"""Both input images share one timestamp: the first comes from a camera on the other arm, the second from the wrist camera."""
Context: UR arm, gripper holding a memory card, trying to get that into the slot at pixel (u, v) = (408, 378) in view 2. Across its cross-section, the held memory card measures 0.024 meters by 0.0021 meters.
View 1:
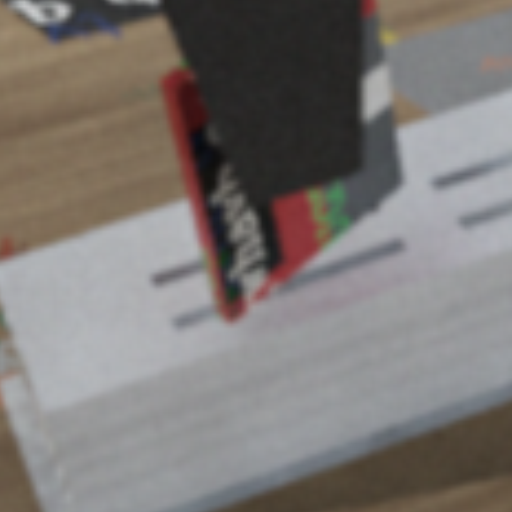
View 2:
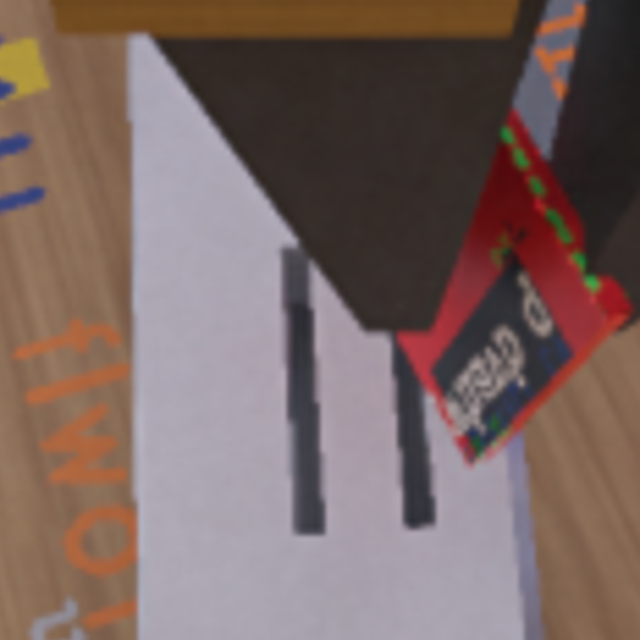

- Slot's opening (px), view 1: [290, 283]
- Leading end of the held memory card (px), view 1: [313, 249]
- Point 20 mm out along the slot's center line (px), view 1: [248, 113]
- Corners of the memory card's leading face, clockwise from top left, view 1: [216, 316], [390, 176], [405, 185], [231, 327]
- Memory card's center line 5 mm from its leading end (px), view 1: [306, 215]
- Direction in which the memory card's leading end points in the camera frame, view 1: [0.07, 0.73, 0.68]
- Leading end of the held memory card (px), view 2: [406, 329]
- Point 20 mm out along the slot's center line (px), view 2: [405, 282]
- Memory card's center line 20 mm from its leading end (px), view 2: [473, 227]
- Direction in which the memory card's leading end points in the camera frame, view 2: [-0.16, 0.39, 0.91]
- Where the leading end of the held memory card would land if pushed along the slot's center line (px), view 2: [407, 342]
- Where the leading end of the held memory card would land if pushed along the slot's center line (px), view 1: [319, 274]

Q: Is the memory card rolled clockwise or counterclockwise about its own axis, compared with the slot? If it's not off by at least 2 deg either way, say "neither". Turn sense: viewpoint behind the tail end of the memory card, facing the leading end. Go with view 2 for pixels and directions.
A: Counterclockwise

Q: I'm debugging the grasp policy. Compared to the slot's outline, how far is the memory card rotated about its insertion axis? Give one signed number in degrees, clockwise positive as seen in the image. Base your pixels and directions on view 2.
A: -24°

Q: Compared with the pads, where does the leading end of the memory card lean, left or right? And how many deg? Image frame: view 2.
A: 9 deg left

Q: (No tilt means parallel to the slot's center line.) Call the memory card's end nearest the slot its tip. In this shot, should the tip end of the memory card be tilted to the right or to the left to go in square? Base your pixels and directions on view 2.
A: It should be tilted to the right.

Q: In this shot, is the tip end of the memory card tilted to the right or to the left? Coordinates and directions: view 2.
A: It's tilted to the left.

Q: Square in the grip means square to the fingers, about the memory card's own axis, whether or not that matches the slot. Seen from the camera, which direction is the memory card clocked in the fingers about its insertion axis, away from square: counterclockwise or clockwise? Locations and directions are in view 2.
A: counterclockwise

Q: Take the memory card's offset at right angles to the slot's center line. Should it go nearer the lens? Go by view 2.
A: Yes
